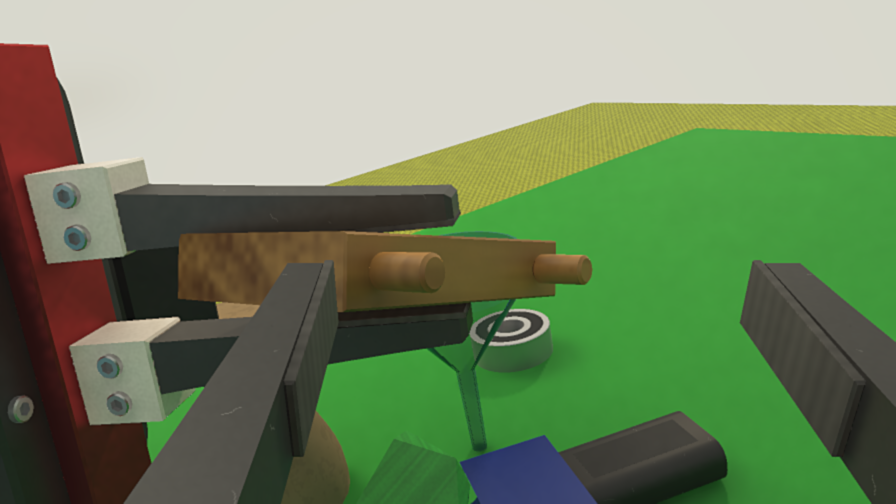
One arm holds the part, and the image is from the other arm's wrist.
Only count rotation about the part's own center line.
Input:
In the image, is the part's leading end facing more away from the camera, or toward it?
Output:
toward

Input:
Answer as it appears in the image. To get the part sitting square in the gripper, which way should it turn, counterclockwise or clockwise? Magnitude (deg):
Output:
16 degrees counterclockwise
